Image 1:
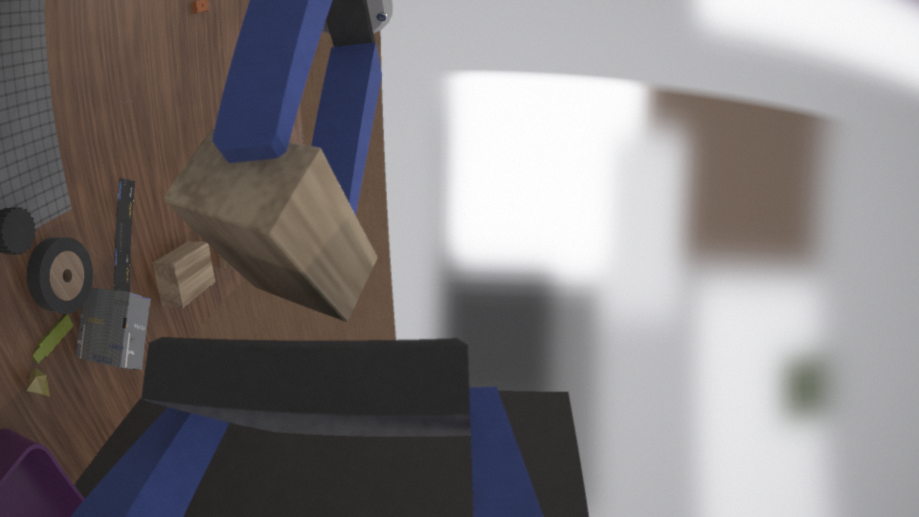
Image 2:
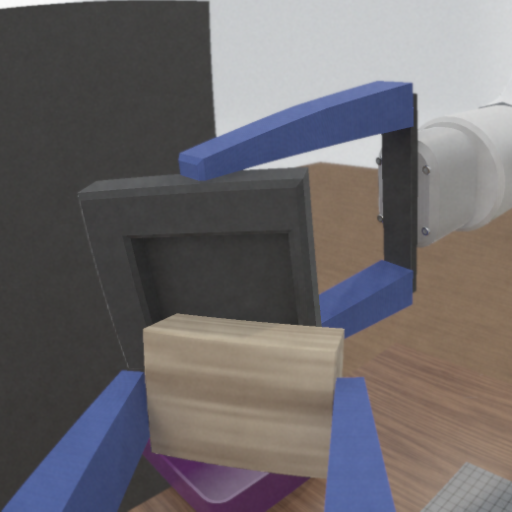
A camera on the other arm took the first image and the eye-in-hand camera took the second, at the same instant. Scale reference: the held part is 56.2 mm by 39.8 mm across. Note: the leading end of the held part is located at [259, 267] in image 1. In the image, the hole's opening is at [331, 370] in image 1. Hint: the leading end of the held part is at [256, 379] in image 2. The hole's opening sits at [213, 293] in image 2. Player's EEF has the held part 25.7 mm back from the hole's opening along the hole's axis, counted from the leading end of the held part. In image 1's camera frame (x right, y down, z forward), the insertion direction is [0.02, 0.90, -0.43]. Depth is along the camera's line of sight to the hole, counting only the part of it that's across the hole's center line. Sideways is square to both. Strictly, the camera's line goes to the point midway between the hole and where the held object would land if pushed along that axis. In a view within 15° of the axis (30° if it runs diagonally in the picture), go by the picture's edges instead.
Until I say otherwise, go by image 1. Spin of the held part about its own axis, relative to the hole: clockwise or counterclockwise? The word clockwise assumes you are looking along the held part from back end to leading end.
clockwise

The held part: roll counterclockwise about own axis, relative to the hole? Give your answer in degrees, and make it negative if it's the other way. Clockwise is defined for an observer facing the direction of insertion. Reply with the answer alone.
-5

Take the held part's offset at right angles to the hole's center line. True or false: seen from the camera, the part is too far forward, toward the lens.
True

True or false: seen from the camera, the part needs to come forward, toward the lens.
False

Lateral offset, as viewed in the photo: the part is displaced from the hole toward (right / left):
Left

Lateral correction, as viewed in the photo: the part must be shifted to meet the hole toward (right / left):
Right

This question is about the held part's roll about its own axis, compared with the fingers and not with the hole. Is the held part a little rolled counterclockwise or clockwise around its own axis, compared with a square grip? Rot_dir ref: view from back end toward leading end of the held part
clockwise

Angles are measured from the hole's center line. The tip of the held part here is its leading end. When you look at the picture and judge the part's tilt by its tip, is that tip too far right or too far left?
The tip is too far left.
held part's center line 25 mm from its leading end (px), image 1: [299, 197]
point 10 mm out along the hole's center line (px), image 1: [333, 337]
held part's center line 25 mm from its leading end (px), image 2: [234, 407]
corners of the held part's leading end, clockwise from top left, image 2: [178, 315], [342, 329], [337, 440], [182, 420]
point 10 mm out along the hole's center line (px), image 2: [205, 307]
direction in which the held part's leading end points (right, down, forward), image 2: [0.04, -0.04, 1.00]
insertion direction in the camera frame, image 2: [0.00, -0.41, 0.91]
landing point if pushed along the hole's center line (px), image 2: [269, 335]
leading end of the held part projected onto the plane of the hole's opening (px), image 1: [248, 354]

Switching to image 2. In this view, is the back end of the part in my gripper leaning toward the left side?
Yes
